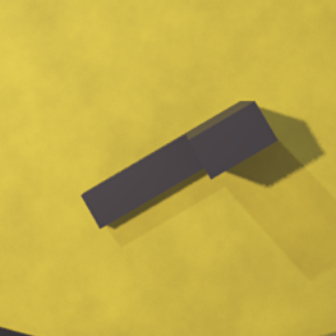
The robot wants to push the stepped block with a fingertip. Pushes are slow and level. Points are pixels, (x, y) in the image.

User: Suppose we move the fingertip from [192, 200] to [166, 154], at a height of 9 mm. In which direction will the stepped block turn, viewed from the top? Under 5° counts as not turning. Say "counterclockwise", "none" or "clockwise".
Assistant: clockwise
